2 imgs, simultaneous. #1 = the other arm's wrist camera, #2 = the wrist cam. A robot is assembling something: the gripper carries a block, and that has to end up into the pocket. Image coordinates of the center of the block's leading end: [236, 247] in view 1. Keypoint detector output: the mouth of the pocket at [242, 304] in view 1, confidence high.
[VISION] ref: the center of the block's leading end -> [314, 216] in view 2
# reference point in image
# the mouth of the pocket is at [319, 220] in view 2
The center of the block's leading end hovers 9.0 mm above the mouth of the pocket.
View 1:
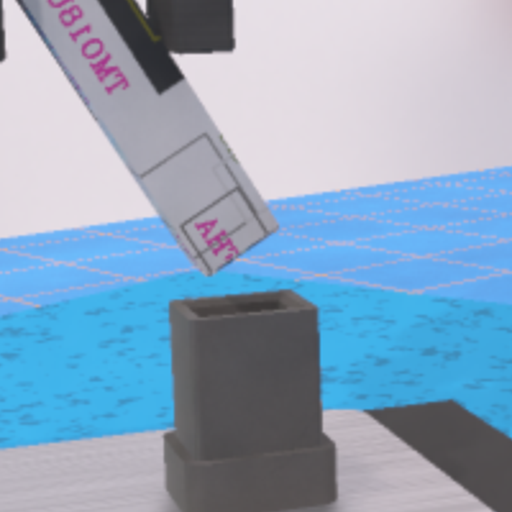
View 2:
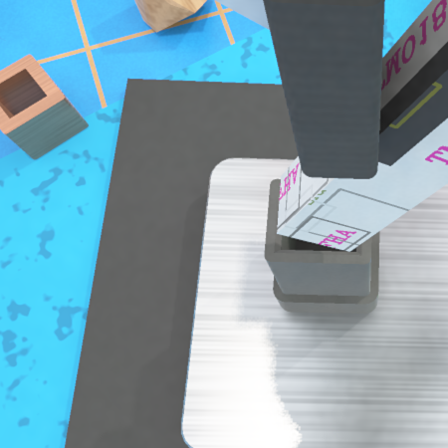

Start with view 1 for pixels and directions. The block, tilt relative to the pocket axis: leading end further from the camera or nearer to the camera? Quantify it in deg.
further, 11 deg
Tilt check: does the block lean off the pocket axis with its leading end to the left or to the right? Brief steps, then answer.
Leading end at [236, 247]
30 mm back along its center line: [138, 97]
If it were straight, that would be at [228, 66]
The difference has a component of 90.7 px to the left
At about 6.27 px/mm, that's 90.7 / 6.27 = 14.5 mm
Its top leans asin(14.5 / 30) = 29° that way, so its leading end points to the right
So: right
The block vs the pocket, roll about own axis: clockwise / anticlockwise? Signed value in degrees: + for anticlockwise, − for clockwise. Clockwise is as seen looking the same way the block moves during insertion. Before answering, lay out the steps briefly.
Across its leading end, its midline runs from [204, 270] to [268, 225]
Matched to the pocket, that would run from [204, 270] to [268, 225]
So it's rolled about 0°
So: 0
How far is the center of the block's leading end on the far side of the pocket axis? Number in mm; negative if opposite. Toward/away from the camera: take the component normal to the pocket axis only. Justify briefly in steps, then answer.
View 1: leading end at [236, 247], pocket at [242, 304]
View 2: leading end at [314, 216], pocket at [319, 220]
Let g be the gap along the axis, d the offset away from view 1's camera, and s the offset to the right in view 1
s ≈ -0.6 mm
In view 1 it looks 9.4 mm out along the axis: 0.98 g + 0.2 d = 9.4
In view 2 it looks 1.0 mm out along the axis: 0.41 g - 0.82 d + 0.41 s = 1.0
Solving: g = 9.0 mm, d = 3.0 mm
So: 3.0
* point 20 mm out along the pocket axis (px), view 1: [237, 183]
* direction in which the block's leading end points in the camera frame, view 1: [0.48, 0.81, 0.34]
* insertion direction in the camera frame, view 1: [0.03, 0.99, 0.14]
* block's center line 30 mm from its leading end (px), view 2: [405, 134]
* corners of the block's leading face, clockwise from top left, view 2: [283, 183], [345, 201], [344, 248], [279, 232]
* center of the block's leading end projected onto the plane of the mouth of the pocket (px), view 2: [318, 234]
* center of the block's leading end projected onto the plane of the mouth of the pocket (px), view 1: [238, 300]
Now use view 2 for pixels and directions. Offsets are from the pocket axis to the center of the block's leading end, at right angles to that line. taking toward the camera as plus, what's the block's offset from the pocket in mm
+3.0 mm
